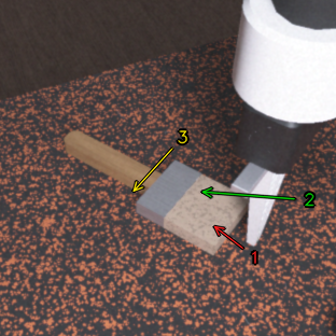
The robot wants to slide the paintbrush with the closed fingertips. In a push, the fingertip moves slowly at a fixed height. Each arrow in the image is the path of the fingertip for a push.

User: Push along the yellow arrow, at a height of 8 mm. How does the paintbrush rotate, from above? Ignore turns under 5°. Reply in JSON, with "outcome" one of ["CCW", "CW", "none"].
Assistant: {"outcome": "CCW"}
